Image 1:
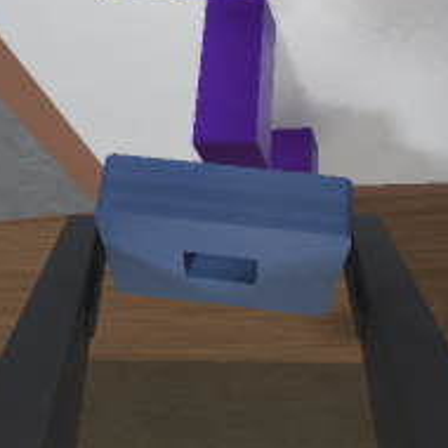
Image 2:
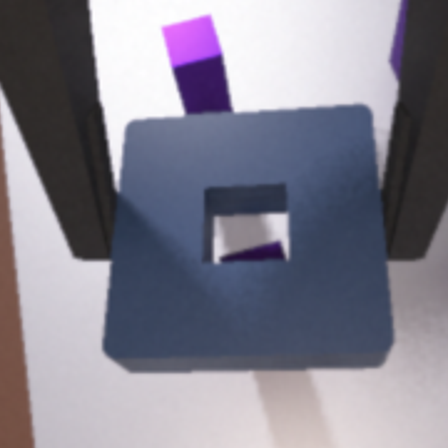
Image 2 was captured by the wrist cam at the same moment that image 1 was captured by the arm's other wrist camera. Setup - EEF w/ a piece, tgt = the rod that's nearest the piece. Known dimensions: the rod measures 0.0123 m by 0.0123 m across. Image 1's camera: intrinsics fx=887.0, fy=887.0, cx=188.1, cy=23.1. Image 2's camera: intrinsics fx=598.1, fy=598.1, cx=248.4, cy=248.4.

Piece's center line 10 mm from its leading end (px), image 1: [220, 266]
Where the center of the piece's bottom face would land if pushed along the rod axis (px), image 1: [230, 155]
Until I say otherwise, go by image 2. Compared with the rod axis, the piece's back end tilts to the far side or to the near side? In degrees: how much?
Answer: Far side, 1 deg
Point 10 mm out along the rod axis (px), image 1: [227, 206]
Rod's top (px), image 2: [258, 277]
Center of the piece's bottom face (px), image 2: [252, 249]
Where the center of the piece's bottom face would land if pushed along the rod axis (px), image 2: [257, 274]
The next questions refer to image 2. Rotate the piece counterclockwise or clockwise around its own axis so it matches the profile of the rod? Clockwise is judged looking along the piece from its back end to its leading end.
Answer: Counterclockwise
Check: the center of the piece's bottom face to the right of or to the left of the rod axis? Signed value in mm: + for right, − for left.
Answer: 0
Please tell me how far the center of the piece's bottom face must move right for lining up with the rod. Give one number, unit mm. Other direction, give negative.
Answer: 0
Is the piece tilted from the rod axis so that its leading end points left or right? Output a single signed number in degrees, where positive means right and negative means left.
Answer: 2
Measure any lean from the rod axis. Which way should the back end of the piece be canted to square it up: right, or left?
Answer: It should be canted right.
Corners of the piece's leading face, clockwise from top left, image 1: [104, 151], [354, 177], [327, 265], [124, 242]
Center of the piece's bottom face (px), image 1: [226, 213]
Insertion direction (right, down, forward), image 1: [0.09, -0.82, 0.56]
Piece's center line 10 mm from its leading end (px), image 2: [245, 223]
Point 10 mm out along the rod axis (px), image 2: [254, 256]
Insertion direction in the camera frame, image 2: [0.08, 0.39, 0.92]
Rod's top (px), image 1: [231, 157]
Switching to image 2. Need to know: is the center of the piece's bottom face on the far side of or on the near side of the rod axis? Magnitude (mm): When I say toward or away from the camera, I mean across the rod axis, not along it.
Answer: Far side, 1 mm
